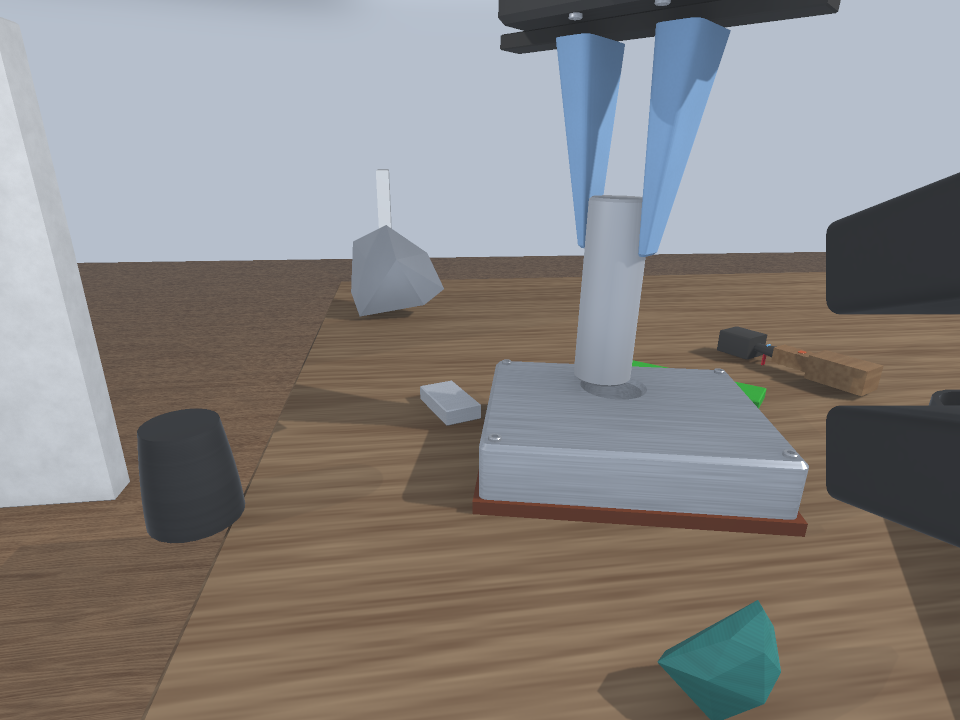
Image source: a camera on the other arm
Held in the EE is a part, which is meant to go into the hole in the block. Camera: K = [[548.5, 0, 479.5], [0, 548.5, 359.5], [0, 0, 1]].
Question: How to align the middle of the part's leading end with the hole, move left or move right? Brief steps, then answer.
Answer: Tip at [601, 376], hole at [613, 386]
Gap along the axis ≈ 3.6 mm
Pushed straight in, it lands at [600, 383]
Its miss has a component of 12.5 px left
Scale that way ≈ 2.24 px/mm
Offset = 12.5 / 2.24 = 5.6 mm
=> Right

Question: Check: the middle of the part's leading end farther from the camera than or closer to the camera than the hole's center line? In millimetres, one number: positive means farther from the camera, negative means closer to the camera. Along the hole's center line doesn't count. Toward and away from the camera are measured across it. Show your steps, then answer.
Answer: Tip at [601, 376], hole at [613, 386]
Gap along the axis ≈ 3.6 mm
Pushed straight in, it lands at [600, 383]
Its miss has a component of 1.1 px farther from the camera
Scale that way ≈ 0.81 px/mm
Offset = 1.1 / 0.81 = 1.4 mm
=> +1.4

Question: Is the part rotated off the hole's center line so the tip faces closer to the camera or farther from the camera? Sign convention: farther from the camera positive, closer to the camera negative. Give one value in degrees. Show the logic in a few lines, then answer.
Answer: If it were straight, the part would be seen about 69° from end-on
It's seen about 68° from end-on
Its top leans 69 - 68 = 1° closer to the camera, so its tip points farther from the camera
=> +1

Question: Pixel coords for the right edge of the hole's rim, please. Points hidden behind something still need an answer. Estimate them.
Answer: [642, 389]

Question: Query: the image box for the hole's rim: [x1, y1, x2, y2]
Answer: [584, 375, 642, 397]

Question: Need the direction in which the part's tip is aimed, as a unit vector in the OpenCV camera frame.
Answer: [-0.02, 0.94, 0.35]

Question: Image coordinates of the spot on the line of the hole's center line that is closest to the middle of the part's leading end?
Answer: [613, 378]
